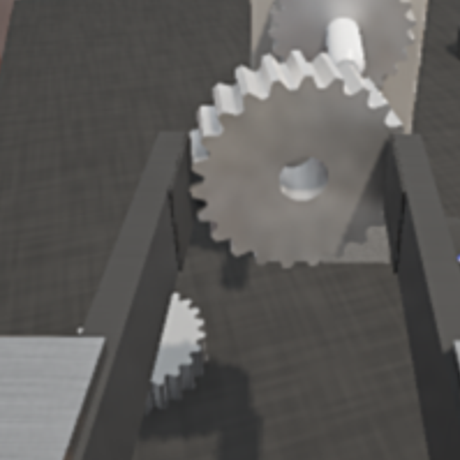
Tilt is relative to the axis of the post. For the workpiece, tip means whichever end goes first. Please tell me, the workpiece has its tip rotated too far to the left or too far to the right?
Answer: Too far to the left.
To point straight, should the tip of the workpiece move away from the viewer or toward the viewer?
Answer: toward
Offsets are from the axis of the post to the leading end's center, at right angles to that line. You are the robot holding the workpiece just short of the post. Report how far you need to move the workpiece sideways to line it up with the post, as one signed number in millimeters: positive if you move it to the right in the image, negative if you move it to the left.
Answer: +15.7 mm
